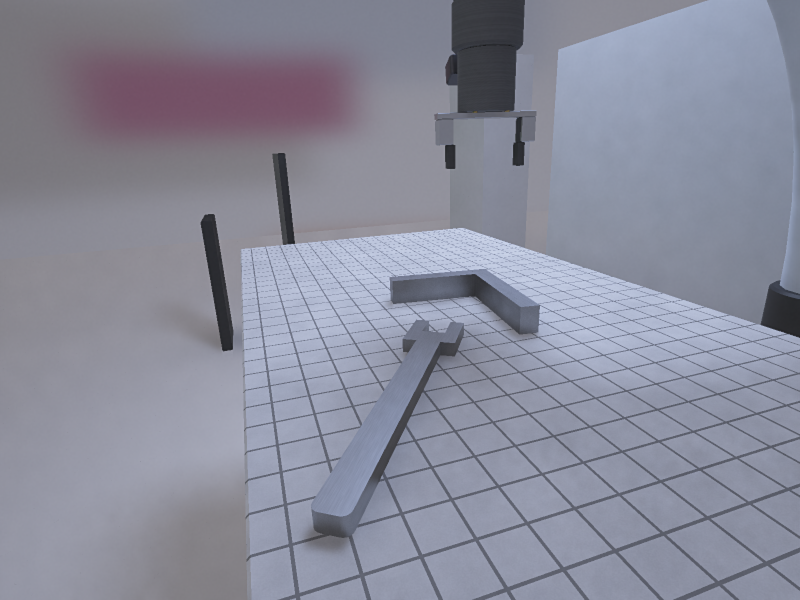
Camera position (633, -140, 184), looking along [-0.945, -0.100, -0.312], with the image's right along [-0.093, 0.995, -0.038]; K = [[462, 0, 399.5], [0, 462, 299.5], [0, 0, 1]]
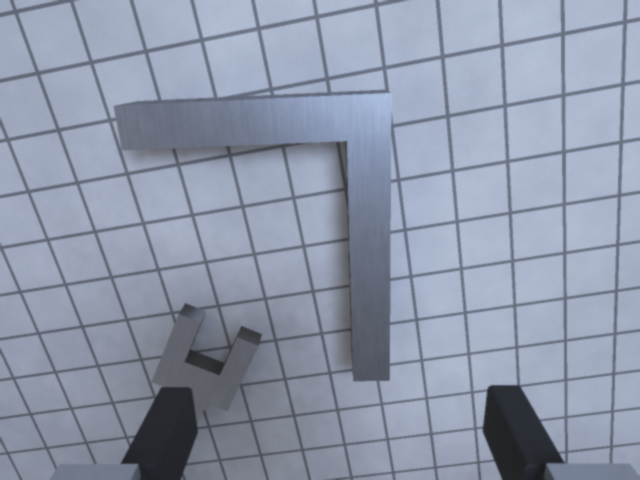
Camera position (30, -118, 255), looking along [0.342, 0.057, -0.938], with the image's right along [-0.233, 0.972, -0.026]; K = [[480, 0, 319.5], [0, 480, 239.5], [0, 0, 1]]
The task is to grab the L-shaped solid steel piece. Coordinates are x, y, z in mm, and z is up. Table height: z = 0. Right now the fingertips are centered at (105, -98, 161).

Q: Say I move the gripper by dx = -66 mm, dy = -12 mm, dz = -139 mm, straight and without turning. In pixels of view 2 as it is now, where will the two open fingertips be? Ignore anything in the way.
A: (270, 90) and (419, 86)

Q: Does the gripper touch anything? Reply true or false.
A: true

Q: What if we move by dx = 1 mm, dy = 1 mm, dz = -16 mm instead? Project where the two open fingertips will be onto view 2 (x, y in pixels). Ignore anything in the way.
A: (213, 371) and (467, 370)

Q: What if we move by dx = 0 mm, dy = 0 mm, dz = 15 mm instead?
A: (176, 459) and (506, 459)

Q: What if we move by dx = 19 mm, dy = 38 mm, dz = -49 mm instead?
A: (331, 380) and (528, 379)

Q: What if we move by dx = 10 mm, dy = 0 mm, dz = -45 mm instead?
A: (227, 344) and (433, 342)

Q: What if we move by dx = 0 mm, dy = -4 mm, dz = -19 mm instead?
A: (198, 360) and (447, 358)
